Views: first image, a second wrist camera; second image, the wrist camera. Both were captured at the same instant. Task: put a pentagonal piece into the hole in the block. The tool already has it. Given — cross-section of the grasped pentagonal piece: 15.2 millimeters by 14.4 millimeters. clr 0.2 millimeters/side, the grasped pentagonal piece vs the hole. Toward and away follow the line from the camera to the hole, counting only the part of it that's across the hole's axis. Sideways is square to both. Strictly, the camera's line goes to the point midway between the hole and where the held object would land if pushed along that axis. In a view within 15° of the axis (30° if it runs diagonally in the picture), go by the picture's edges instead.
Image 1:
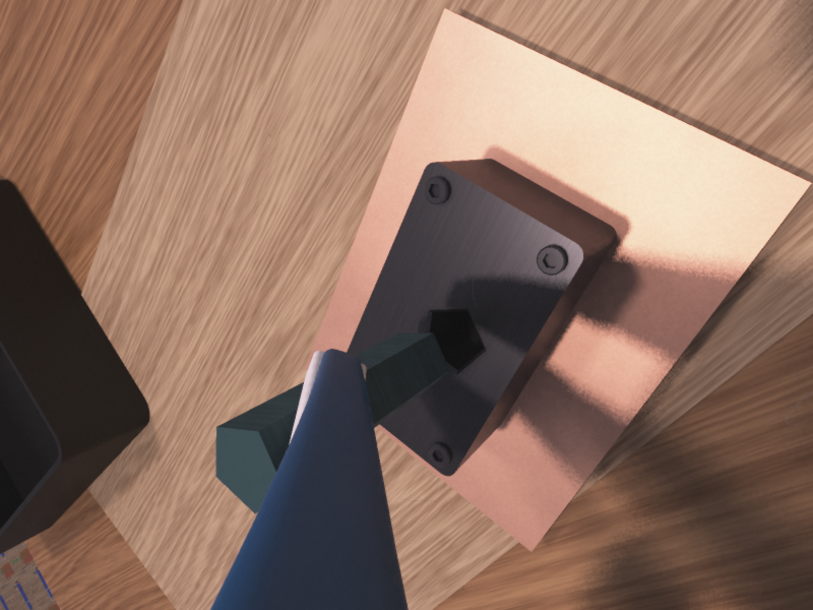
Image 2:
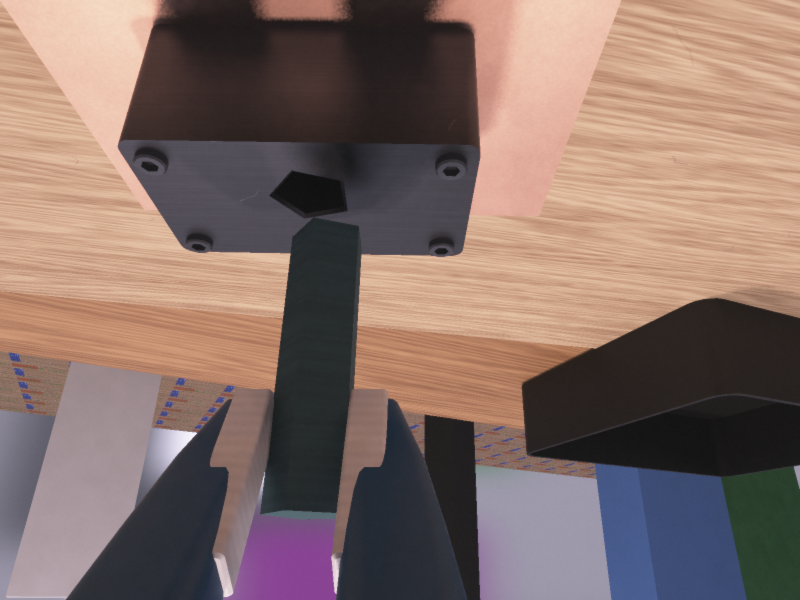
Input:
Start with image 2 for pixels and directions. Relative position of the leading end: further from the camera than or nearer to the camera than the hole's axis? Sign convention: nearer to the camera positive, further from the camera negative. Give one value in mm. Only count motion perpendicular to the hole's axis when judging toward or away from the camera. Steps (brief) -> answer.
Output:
Image 2: leading end at [329, 237], hole at [311, 196]
Image 1: leading end at [419, 359], hole at [451, 339]
Let g be the gap along the axis, d the offset away from image 2's camera, and s the offset to the right in image 2
s ≈ 4.7 mm
In image 2 it looks 8.1 mm out along the axis: 0.82 g + 0.58 d - 0.01 s = 8.1
In image 1 it looks 0.1 mm across the axis (down is positive): -0.96 d + 0.29 s = 0.1
Solving: g = 9.0 mm, d = 1.3 mm
So: -1.3

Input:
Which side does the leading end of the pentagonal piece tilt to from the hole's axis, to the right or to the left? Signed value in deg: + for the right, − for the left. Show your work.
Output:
Leading end at [329, 237]
50 mm back along its center line: [309, 481]
If it were straight, that would be at [309, 481]
The difference has a component of 0.0 px to the right
At about 5.77 px/mm, that's 0.0 / 5.77 = 0.0 mm
Its back end leans asin(0.0 / 50) = 0° that way
So: 0

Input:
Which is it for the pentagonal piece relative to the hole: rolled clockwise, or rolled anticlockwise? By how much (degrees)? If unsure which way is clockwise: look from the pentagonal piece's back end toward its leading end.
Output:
0°
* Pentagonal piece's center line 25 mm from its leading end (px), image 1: [357, 397]
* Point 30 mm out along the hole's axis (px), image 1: [384, 380]
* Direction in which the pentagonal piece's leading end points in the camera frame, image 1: [0.51, -0.23, 0.83]
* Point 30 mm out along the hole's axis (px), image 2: [298, 324]
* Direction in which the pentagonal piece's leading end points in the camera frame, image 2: [0.02, -0.90, 0.43]
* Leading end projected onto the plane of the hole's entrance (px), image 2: [332, 202]
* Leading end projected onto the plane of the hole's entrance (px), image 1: [437, 348]

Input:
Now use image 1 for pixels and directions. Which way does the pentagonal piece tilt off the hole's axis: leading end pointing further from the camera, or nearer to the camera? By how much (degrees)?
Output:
0°
